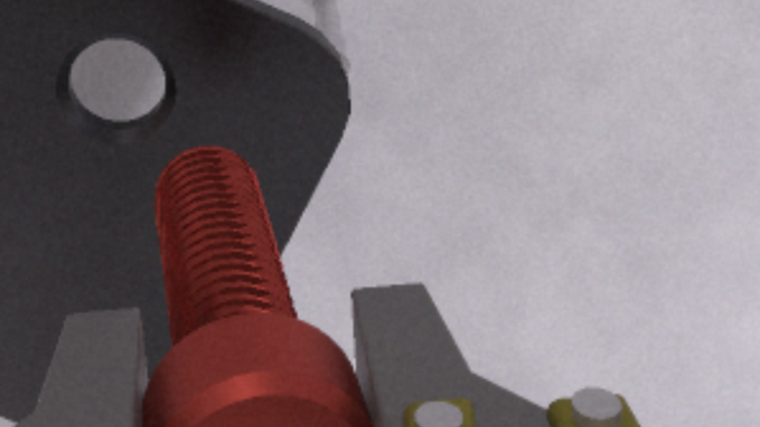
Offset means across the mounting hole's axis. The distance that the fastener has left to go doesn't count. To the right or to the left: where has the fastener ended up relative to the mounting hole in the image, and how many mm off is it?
To the right, 16.5 mm
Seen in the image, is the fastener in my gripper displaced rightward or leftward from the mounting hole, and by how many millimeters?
Rightward, 16.5 mm
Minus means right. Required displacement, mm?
16.5 mm
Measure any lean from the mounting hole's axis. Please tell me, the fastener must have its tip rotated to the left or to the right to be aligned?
To the right.
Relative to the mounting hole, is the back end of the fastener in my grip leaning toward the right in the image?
Yes
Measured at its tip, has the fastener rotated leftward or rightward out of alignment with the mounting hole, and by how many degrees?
Leftward, 7.1°
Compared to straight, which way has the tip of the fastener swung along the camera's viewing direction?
Away from the camera
